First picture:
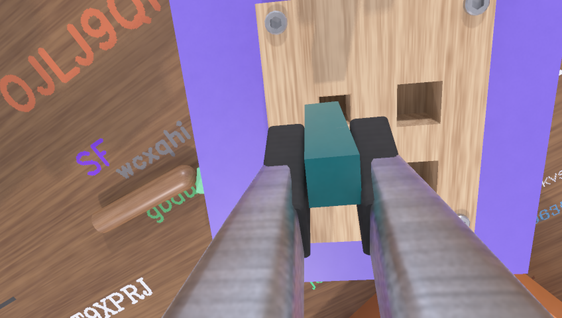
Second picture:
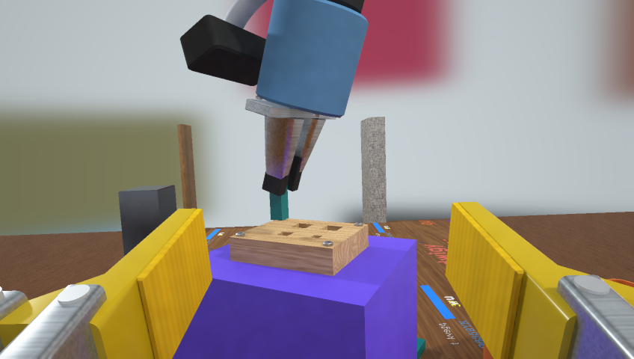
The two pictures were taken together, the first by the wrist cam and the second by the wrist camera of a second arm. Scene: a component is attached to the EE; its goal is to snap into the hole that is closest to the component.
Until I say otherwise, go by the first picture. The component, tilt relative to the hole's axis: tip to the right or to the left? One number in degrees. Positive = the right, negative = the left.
0
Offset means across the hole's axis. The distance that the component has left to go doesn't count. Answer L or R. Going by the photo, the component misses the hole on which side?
L
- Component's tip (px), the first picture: [322, 119]
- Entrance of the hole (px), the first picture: [335, 111]
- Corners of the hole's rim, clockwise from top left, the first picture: [319, 97], [350, 94], [351, 124], [320, 126]
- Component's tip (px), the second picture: [279, 218]
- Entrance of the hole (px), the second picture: [284, 233]
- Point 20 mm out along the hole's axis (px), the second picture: [283, 205]
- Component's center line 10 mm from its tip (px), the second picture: [279, 204]
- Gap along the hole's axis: 11.3 mm
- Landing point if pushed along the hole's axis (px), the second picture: [280, 234]
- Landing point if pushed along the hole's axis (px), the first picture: [320, 109]
